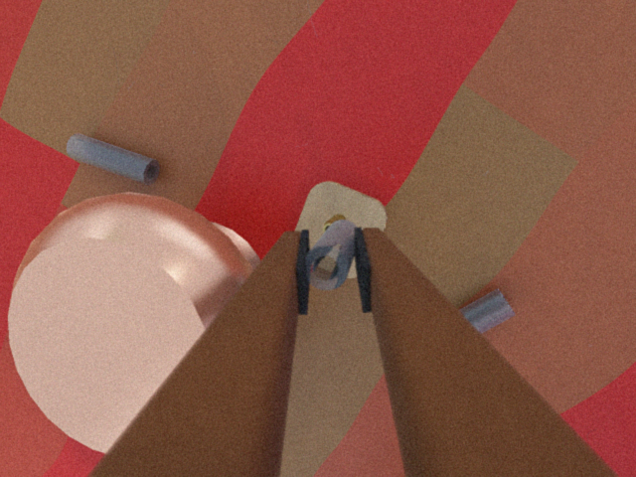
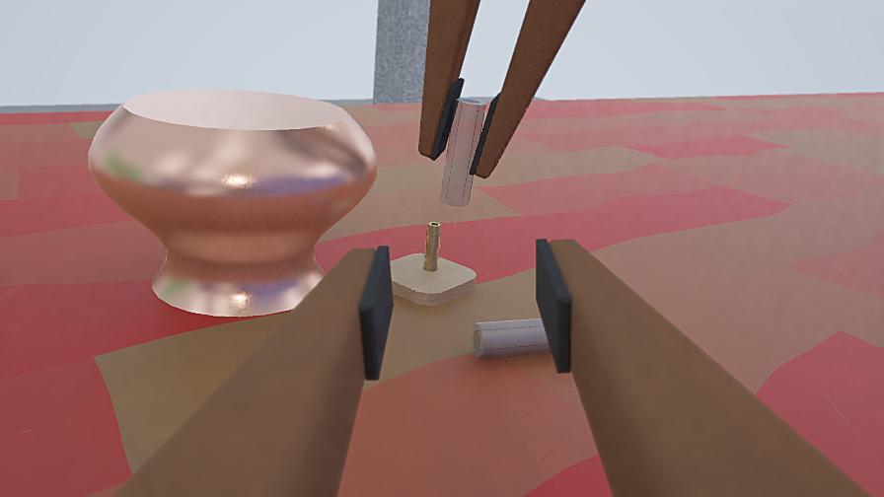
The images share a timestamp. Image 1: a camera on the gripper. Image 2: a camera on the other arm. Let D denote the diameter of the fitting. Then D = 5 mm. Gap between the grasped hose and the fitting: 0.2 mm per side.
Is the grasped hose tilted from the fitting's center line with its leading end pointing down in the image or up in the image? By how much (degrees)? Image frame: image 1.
0.6 degrees up

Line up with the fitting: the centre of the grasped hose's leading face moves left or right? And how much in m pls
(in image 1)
0.006 m left

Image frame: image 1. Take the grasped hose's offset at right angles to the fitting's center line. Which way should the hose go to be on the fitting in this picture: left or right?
left

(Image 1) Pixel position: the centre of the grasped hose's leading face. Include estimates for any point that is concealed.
(343, 236)

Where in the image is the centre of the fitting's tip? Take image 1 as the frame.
(329, 229)

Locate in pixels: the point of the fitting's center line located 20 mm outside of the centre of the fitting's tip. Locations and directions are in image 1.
(312, 243)

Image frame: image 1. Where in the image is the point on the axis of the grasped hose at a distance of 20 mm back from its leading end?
(333, 253)

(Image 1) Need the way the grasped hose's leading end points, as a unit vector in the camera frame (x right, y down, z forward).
[0.17, -0.21, 0.96]

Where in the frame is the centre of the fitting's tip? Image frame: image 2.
(434, 224)

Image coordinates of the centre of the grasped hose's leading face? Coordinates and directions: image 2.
(454, 201)

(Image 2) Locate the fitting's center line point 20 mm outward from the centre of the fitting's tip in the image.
(440, 164)

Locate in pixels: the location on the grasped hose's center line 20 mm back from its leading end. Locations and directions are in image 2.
(464, 140)

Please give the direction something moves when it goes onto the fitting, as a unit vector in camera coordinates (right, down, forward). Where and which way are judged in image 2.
[-0.09, 0.93, 0.36]

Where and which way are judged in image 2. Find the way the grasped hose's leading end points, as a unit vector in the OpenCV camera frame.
[-0.15, 0.91, 0.39]

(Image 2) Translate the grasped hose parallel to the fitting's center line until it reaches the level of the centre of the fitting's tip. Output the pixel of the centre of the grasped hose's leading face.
(451, 227)

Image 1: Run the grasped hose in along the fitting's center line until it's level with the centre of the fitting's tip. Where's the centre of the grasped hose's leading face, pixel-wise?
(348, 230)

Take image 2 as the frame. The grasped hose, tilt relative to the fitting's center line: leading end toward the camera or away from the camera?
away

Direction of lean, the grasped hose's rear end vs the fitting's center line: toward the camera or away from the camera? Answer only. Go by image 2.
toward

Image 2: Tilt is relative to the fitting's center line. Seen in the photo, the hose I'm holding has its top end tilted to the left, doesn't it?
No

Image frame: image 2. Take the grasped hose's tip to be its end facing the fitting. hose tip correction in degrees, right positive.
3.4
